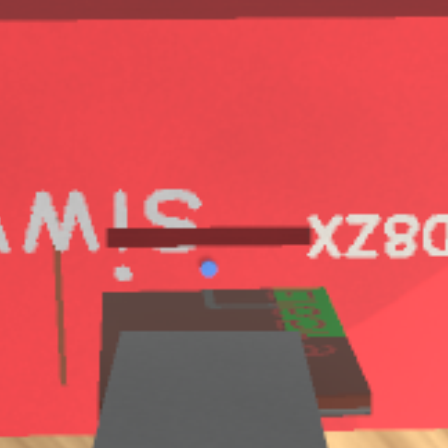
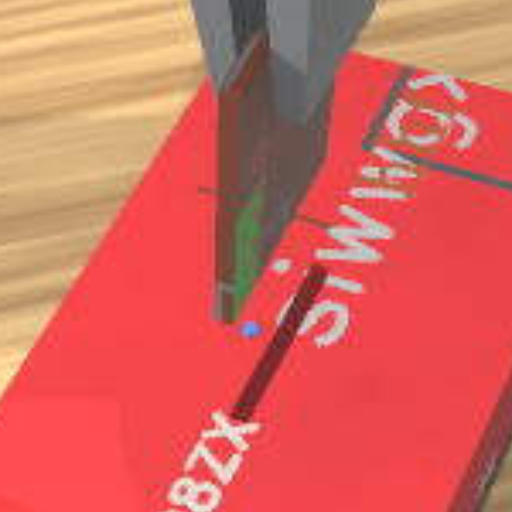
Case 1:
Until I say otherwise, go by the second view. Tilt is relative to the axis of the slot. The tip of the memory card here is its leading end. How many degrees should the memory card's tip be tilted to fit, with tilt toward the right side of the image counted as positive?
6.8°
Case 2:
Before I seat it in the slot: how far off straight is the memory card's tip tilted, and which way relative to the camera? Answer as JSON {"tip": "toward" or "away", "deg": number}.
{"tip": "away", "deg": 5.5}
